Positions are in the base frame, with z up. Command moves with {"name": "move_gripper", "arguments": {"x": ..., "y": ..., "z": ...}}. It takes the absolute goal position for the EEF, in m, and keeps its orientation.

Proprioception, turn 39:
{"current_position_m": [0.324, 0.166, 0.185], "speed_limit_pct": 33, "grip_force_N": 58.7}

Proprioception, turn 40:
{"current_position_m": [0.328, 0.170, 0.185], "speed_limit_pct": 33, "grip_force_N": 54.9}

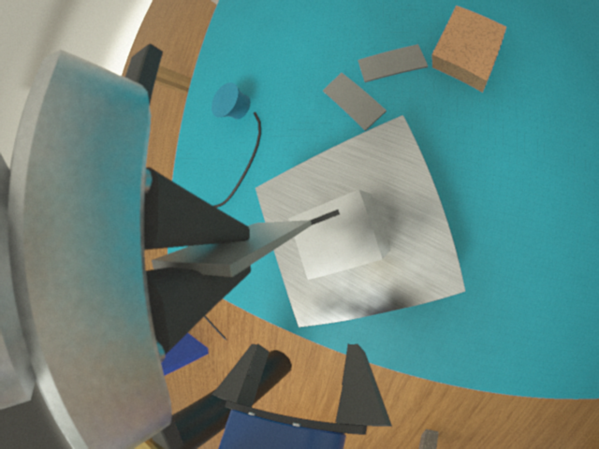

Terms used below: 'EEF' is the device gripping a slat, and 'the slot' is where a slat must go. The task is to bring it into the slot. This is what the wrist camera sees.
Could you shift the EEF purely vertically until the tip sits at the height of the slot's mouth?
{"name": "move_gripper", "arguments": {"x": 0.328, "y": 0.170, "z": 0.144}}
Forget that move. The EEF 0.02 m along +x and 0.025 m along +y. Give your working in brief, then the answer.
Now at [0.328, 0.170, 0.185]
Move by [0.020, 0.025, 0.000]
x: 0.328 + 0.020 = 0.348
y: 0.170 + 0.025 = 0.195
z: 0.185 + 0.000 = 0.185
Final answer: {"name": "move_gripper", "arguments": {"x": 0.348, "y": 0.195, "z": 0.185}}
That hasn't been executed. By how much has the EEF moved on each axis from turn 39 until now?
[0.004, 0.004, 0.000]
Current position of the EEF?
[0.328, 0.170, 0.185]
